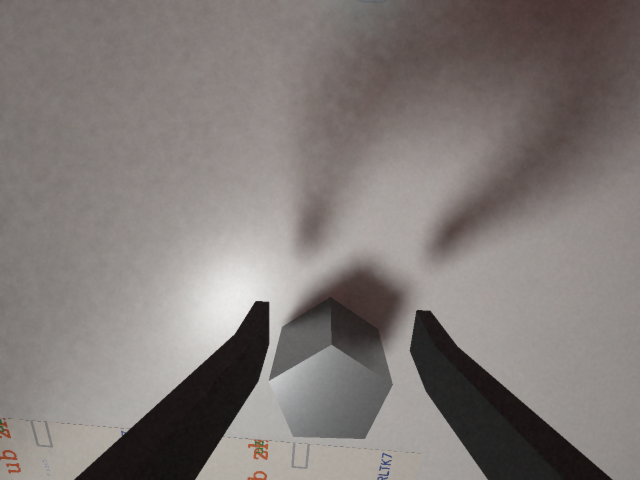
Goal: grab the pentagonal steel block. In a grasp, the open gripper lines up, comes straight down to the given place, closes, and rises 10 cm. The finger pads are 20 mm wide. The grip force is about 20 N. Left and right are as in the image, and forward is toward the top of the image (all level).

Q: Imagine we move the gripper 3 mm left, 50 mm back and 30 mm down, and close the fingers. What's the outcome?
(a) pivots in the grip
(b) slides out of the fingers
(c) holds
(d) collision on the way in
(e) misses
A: c

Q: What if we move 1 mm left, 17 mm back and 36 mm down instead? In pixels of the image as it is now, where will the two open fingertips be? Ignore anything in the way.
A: (281, 311) and (390, 318)
